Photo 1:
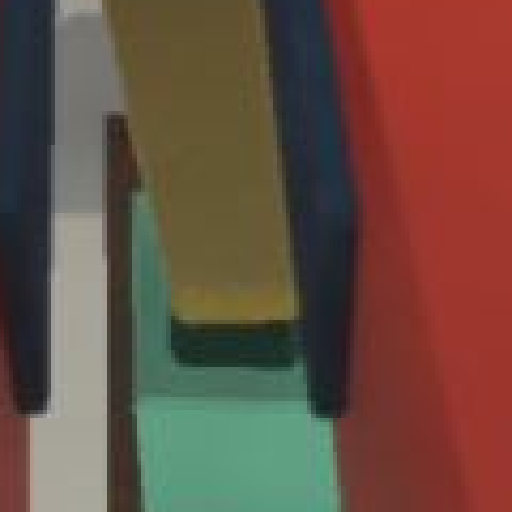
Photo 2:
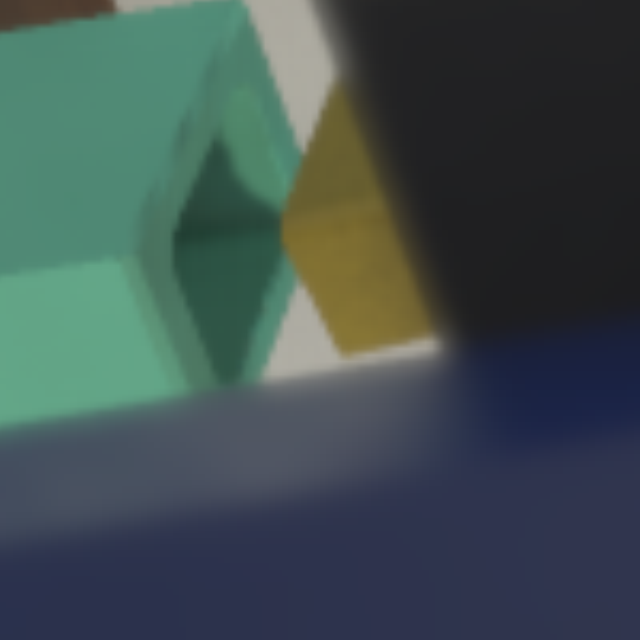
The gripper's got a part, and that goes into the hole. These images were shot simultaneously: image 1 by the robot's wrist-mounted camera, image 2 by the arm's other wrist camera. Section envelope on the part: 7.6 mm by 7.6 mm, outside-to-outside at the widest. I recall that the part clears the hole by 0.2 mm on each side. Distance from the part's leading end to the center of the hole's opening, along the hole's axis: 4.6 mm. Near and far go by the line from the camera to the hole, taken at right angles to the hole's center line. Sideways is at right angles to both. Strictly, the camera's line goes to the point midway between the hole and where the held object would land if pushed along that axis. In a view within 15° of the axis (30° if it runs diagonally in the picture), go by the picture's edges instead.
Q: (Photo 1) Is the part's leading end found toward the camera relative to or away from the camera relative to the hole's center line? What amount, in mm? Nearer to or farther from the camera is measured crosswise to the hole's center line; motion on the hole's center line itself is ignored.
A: Away, 0.1 mm
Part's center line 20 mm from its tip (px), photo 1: (197, 57)
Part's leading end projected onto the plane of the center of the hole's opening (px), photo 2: (237, 227)
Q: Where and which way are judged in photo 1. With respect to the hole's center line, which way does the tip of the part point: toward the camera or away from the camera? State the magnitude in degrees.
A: Away, 1 degree
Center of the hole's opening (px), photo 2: (236, 232)
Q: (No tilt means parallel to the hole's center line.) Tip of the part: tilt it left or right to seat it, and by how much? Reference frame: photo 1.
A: Left by 5°
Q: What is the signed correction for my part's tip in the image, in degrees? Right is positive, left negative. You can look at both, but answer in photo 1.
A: -5°
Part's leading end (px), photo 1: (231, 251)
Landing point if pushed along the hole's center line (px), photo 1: (231, 289)
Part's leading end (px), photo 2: (343, 211)
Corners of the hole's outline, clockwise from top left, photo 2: (244, 72), (299, 218), (228, 402), (167, 247)
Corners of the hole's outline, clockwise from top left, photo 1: (164, 222), (291, 225), (306, 368), (169, 364)
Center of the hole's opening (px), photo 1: (232, 292)
